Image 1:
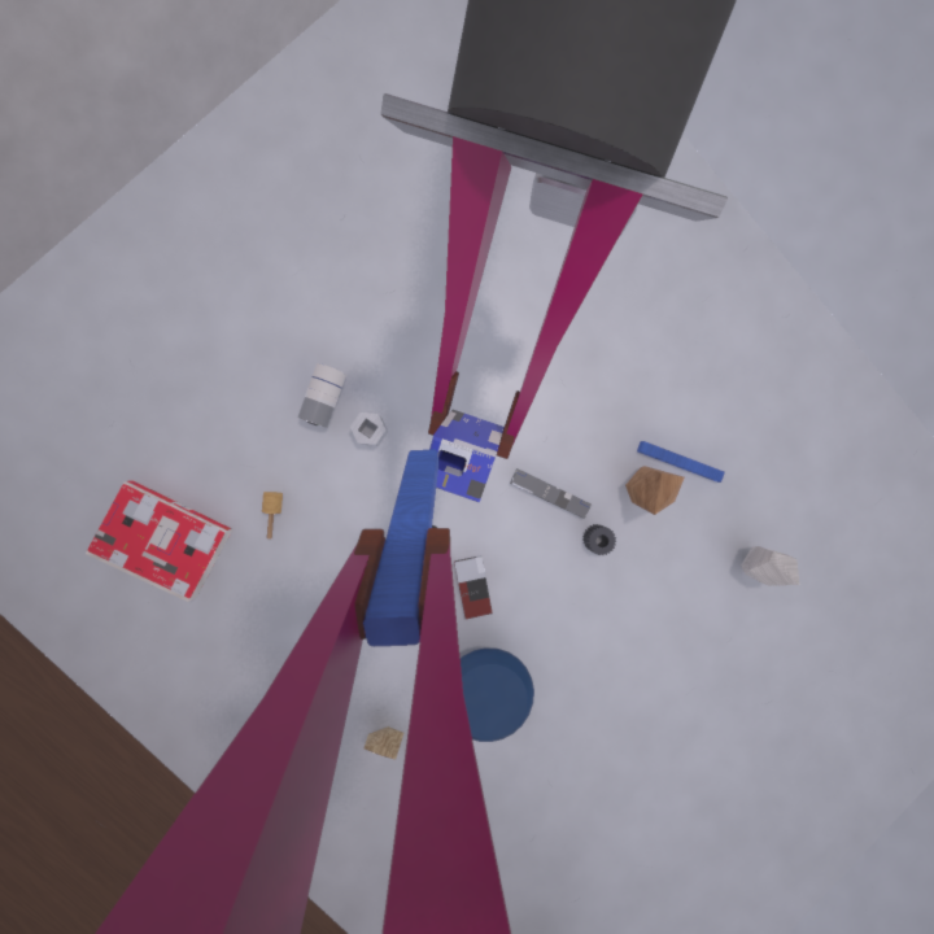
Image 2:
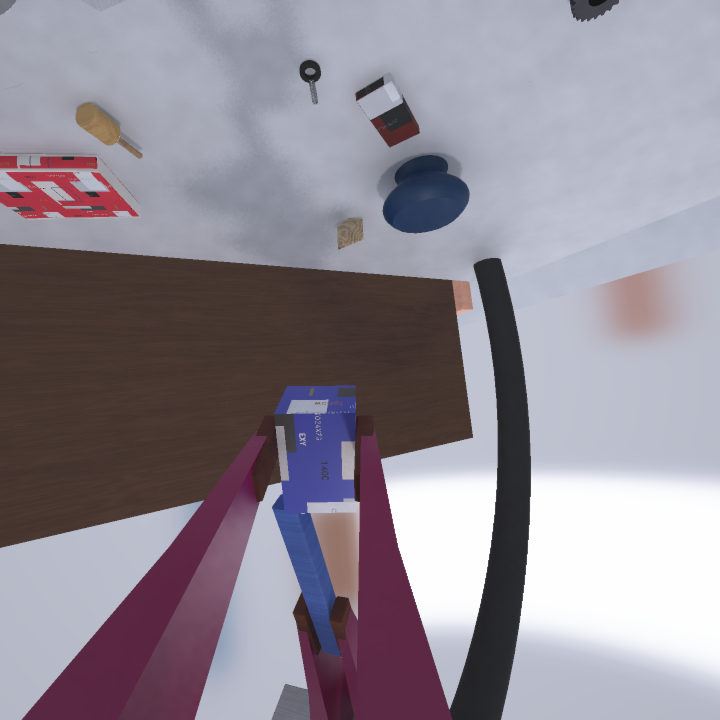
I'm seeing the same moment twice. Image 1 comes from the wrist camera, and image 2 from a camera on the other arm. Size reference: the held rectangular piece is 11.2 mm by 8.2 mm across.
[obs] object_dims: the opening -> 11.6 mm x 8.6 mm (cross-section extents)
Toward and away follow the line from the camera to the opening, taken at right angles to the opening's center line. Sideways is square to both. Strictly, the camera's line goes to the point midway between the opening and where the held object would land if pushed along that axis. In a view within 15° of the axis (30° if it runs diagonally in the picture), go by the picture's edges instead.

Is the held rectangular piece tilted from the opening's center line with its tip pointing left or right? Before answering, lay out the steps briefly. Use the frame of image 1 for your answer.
Tip at [423, 459]
50 mm back along its center line: [410, 533]
If it were straight, that would be at [379, 524]
The difference has a component of 30.7 px right
At about 3.55 px/mm, that's 30.7 / 3.55 = 8.6 mm
Its tail end leans asin(8.6 / 50) = 10° that way, so its tip points left
Final answer: left

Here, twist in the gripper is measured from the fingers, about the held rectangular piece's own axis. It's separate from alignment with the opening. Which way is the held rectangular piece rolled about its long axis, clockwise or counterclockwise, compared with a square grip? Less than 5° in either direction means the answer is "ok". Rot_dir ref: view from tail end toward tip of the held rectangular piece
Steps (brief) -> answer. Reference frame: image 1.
Across its tip, its midline runs from [409, 460] to [438, 459]
Square in the fingers, that would run from [409, 459] to [438, 459]
So it's rolled about 2° counterclockwise
Final answer: ok

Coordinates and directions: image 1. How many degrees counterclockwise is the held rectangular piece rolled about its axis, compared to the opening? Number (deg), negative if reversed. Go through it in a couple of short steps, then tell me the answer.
Across its tip, its midline runs from [409, 460] to [438, 459]
Matched to the opening, that would run from [409, 455] to [437, 463]
So it's rolled about 19° counterclockwise
Final answer: 19

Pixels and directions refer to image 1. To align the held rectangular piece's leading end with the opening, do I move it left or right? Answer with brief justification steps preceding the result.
Tip at [423, 459], opening at [450, 463]
Gap along the axis ≈ 2.3 mm
Pushed straight in, it lands at [425, 457]
Its miss has a component of 24.8 px left
Scale that way ≈ 2.58 px/mm
Offset = 24.8 / 2.58 = 9.6 mm
Final answer: right

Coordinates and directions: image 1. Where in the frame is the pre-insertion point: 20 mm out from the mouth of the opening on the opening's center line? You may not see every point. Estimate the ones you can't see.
[439, 484]

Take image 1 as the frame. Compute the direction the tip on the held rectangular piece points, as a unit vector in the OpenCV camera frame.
[-0.02, -0.44, 0.90]

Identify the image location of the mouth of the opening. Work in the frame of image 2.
[314, 499]

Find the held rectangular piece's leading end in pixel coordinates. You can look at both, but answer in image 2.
[288, 501]

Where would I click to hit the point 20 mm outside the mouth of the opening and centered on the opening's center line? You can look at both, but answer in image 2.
[317, 539]

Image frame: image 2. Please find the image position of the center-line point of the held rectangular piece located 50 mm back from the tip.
[318, 591]

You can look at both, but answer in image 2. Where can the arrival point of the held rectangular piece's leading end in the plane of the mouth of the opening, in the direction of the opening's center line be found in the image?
[288, 497]
